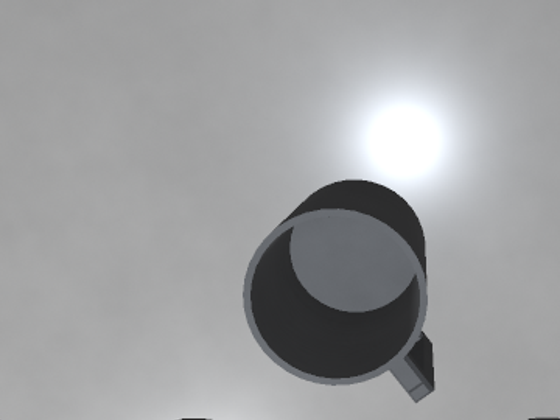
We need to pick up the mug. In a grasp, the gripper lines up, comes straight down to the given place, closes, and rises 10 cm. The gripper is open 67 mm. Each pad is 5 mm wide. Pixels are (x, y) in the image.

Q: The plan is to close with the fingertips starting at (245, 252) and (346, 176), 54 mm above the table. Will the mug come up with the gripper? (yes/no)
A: no
